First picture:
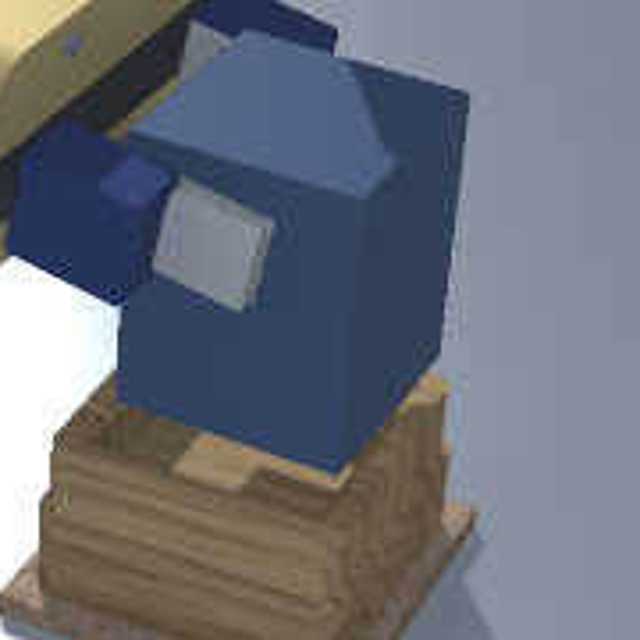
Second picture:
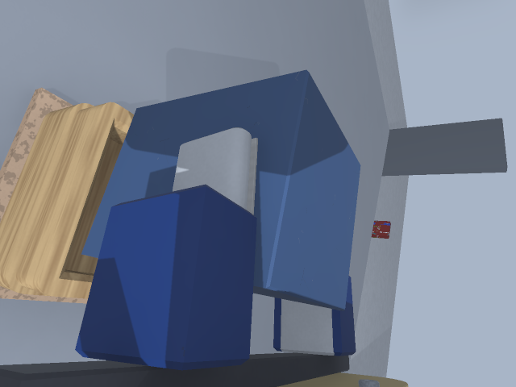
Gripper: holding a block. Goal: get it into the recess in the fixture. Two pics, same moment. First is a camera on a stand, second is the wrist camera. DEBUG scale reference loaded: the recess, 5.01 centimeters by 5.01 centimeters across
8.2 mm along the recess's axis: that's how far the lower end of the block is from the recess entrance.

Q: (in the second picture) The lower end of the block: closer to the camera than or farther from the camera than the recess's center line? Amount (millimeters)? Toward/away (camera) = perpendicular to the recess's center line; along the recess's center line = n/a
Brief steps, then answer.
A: The second picture: leading end at (167, 203), recess at (153, 215)
The first picture: leading end at (279, 380), recess at (253, 412)
Let g be the gap along the axis, d the offset away from the second picture's camera, and s the offset downward in the second picture
s ≈ -4.8 mm
In the second picture it looks 4.4 mm out along the axis: 0.64 g + 0.77 d + 0.02 s = 4.4
In the first picture it looks 6.9 mm out along the axis: 0.82 g - 0.56 d + 0.06 s = 6.9
Solving: g = 8.1 mm, d = -0.9 mm
Answer: 0.9 mm closer

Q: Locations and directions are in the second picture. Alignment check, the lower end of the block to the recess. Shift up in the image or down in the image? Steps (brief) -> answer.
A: Leading end at (167, 203), recess at (153, 215)
Gap along the axis ≈ 8.2 mm
Pushed straight in, it lands at (152, 202)
Its miss has a component of 12.4 px up in the image
Scale that way ≈ 2.6 px/mm
Offset = 12.4 / 2.6 = 4.8 mm
Answer: Down

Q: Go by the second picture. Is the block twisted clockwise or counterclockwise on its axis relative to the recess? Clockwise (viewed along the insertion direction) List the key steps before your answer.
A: Across its leading end, its midline runs from (147, 268) to (185, 145)
Matched to the recess, that would run from (149, 269) to (183, 144)
So it's rolled about 3° clockwise
Answer: Clockwise
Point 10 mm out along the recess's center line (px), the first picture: (256, 371)
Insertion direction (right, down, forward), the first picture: [-0.04, 0.82, 0.57]
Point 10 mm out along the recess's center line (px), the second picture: (171, 216)
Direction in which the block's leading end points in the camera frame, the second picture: [-0.84, 0.00, 0.54]
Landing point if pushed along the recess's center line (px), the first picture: (277, 413)
